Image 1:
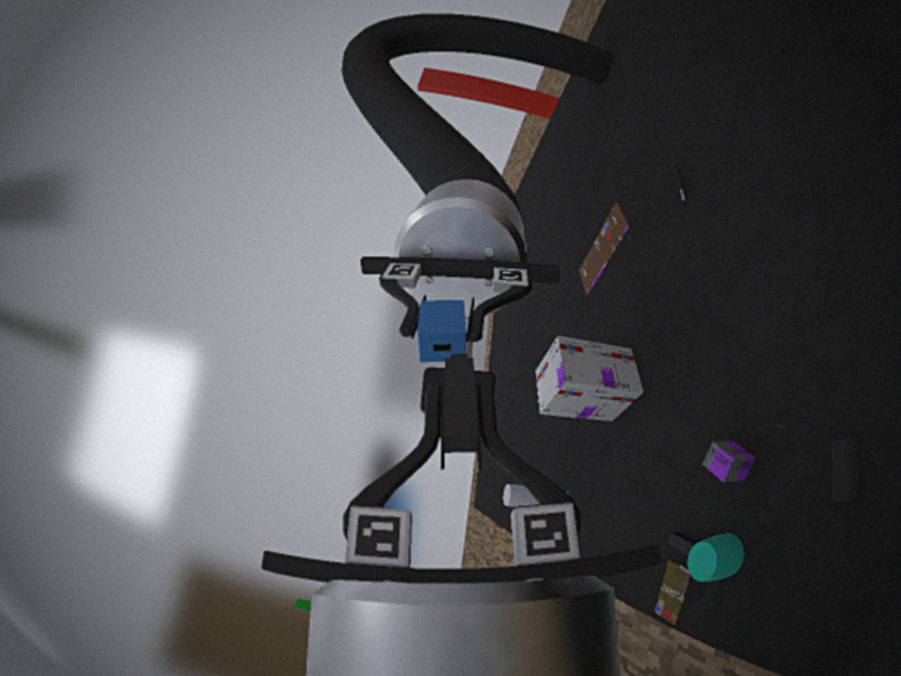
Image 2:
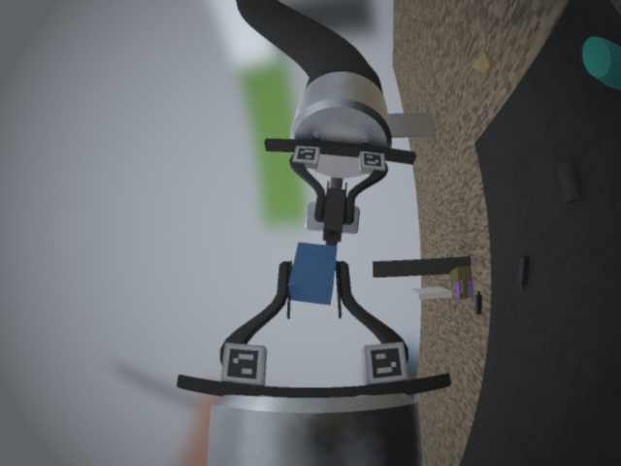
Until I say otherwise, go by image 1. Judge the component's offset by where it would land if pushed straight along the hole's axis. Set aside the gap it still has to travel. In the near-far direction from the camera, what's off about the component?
It's too near the camera.
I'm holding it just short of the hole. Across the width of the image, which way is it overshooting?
To the right.
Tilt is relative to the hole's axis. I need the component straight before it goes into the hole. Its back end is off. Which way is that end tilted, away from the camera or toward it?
Away from the camera.
